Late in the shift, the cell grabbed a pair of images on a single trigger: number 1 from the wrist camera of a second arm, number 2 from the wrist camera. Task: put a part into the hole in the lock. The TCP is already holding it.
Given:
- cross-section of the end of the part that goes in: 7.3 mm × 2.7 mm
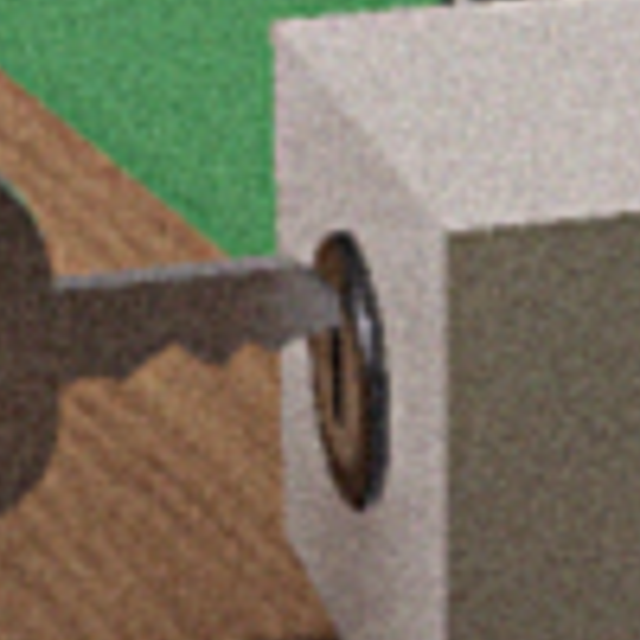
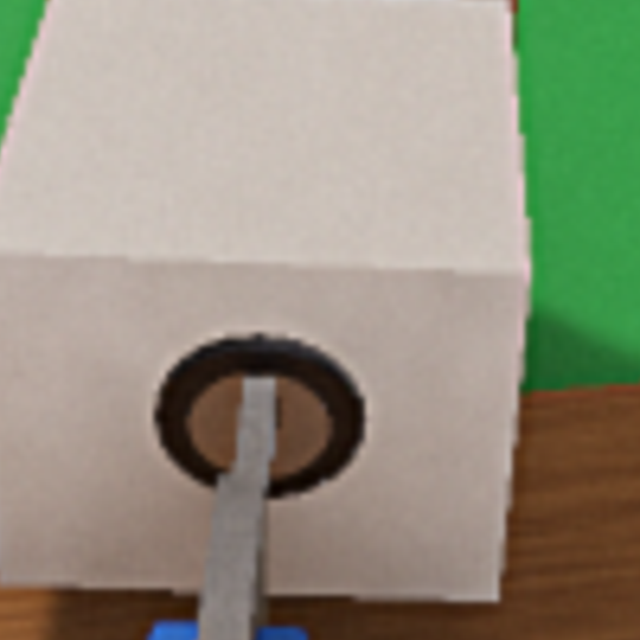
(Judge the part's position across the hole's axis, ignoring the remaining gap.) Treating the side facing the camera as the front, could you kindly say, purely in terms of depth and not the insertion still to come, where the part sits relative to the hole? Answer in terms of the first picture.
In front of it
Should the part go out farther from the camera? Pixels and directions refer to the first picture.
Yes
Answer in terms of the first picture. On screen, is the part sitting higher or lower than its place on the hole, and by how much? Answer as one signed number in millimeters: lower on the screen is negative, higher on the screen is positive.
+4.9 mm
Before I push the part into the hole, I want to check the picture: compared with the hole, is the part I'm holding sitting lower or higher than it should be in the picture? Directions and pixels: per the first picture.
higher
